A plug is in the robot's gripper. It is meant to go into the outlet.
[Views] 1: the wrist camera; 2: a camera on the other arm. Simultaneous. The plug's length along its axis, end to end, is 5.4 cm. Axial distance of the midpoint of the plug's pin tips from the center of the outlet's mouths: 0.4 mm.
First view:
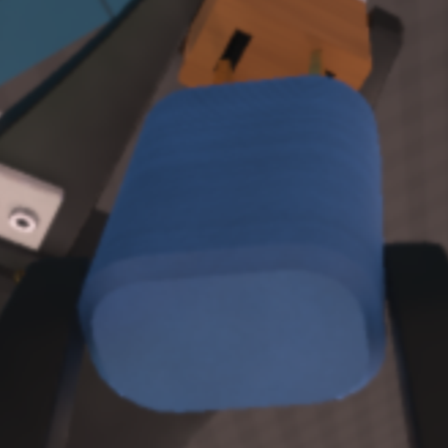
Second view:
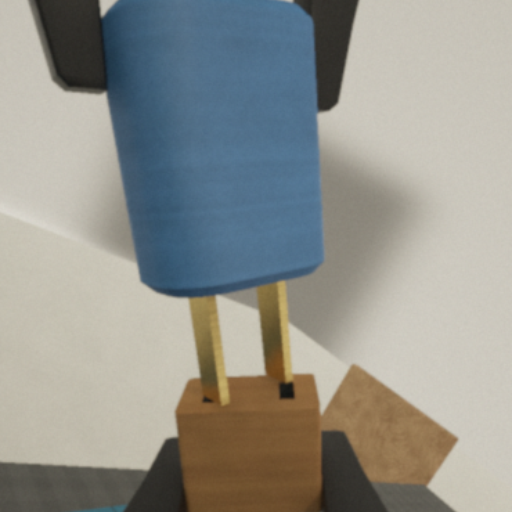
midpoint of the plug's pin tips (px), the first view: [273, 74]
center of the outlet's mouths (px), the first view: [274, 72]
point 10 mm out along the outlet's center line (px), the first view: [271, 109]
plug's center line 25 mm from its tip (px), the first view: [257, 173]
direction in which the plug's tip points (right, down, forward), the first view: [0.06, -0.52, 0.85]
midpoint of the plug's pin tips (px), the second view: [248, 389]
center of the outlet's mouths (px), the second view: [249, 391]
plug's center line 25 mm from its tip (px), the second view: [231, 238]
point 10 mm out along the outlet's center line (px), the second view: [245, 335]
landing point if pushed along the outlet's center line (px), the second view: [248, 391]
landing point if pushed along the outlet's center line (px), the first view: [274, 72]
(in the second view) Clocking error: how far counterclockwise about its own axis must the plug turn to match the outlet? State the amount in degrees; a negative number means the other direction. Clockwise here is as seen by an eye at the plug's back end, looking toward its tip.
-36
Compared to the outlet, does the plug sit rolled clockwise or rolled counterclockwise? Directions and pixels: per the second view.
counterclockwise
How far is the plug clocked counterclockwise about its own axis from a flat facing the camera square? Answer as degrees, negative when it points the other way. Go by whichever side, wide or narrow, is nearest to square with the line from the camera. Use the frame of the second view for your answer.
31
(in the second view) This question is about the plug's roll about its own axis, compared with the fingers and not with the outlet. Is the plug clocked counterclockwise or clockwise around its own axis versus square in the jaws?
counterclockwise
